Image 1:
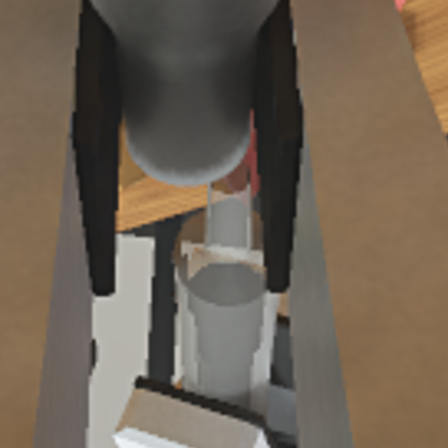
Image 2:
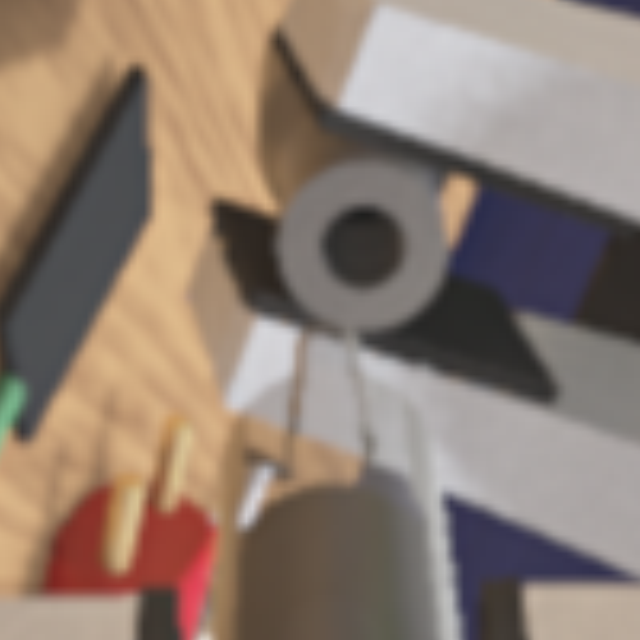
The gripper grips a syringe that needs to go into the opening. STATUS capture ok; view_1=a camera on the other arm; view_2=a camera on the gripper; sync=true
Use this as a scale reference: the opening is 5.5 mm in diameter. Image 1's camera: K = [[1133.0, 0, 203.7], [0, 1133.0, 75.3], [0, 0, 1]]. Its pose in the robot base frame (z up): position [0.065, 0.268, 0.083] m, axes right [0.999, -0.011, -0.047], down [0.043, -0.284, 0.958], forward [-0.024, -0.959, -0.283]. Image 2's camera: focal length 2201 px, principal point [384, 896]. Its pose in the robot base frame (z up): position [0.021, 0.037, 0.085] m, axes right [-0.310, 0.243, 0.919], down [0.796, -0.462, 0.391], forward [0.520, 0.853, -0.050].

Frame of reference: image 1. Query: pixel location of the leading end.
[229, 175]
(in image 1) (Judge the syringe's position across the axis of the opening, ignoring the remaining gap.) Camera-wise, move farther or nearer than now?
Nearer
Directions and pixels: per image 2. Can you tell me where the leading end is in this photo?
[327, 352]
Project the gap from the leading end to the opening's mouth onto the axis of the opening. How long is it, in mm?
10.3 mm
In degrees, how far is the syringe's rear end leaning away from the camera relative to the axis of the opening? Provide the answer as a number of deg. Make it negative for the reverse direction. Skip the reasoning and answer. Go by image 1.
-0.1
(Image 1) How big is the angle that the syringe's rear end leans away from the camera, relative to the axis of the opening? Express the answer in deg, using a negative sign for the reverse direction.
-0.1
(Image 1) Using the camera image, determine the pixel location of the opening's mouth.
[187, 129]
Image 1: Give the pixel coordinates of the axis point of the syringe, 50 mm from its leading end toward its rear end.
[226, 358]
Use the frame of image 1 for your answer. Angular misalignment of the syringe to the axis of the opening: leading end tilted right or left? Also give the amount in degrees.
Left, 0.8°
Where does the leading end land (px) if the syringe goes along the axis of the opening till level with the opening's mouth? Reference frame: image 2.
[325, 296]
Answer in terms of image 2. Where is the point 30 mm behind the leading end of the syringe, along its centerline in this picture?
[331, 574]
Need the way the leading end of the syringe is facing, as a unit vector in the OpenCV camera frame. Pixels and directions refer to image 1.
[-0.01, -0.55, -0.84]
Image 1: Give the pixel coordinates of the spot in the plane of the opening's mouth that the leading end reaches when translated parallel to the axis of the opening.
[232, 117]
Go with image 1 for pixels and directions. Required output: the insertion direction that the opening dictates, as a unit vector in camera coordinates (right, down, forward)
[0.00, -0.55, -0.84]
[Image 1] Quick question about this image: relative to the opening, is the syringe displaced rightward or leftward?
It's displaced rightward.
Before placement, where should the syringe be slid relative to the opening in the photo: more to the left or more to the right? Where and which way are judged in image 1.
It should be slid more to the left.
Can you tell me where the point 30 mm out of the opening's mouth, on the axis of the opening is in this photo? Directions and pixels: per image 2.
[377, 426]
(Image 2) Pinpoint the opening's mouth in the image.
[363, 247]
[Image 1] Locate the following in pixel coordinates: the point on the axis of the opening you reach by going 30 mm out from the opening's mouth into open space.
[190, 272]
